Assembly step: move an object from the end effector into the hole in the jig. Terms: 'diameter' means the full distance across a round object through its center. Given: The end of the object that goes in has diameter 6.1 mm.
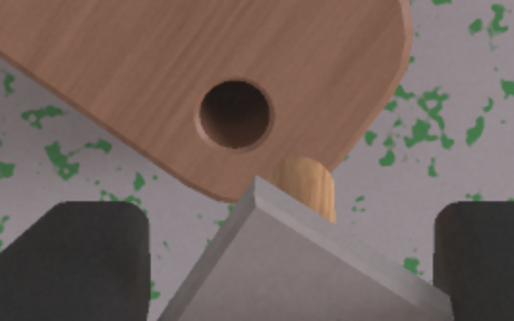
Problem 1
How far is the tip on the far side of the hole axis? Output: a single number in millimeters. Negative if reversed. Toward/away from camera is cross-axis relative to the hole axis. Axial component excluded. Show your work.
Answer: Tip at [299, 190], hole at [234, 115]
Gap along the axis ≈ 28.1 mm
Pushed straight in, it lands at [295, 105]
Its miss has a component of 11.2 px to the near side
Scale that way ≈ 9.68 px/mm
Offset = 11.2 / 9.68 = 1.2 mm
So: -1.2
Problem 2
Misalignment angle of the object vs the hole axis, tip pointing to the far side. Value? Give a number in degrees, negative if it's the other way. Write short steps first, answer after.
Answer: Tip at [299, 190]
20 mm back along its center line: [296, 270]
If it were straight, that would be at [303, 268]
The difference has a component of 2.0 px to the far side
At about 12.2 px/mm, that's 2.0 / 12.2 = 0.2 mm
Its back end leans asin(0.2 / 20) = 1° that way, so its tip points to the near side
So: -1
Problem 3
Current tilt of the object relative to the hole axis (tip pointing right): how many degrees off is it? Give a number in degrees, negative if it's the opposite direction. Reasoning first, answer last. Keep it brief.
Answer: Tip at [299, 190]
20 mm back along its center line: [296, 270]
If it were straight, that would be at [303, 268]
The difference has a component of 6.7 px left
At about 12.96 px/mm, that's 6.7 / 12.96 = 0.5 mm
Its back end leans asin(0.5 / 20) = 1° that way, so its tip points right
So: 1
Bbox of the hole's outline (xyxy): [199, 81, 269, 149]
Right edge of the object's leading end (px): [334, 191]
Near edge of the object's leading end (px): [300, 157]
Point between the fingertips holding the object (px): [291, 256]
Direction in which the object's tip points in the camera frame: [0.02, -0.33, 0.94]
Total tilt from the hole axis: 2°
